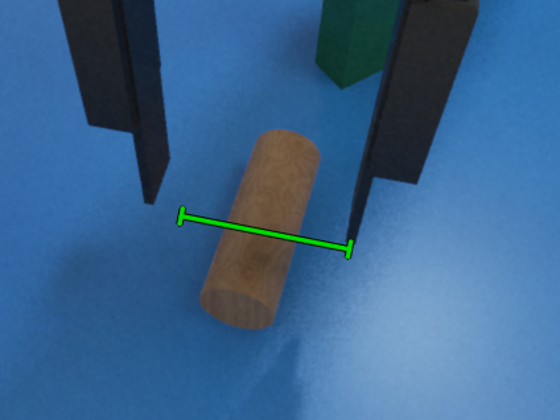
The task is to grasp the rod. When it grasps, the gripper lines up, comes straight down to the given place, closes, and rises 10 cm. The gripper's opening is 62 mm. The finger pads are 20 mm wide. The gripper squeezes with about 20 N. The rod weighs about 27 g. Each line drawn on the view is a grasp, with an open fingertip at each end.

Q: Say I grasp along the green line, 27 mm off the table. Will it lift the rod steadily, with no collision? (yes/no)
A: no
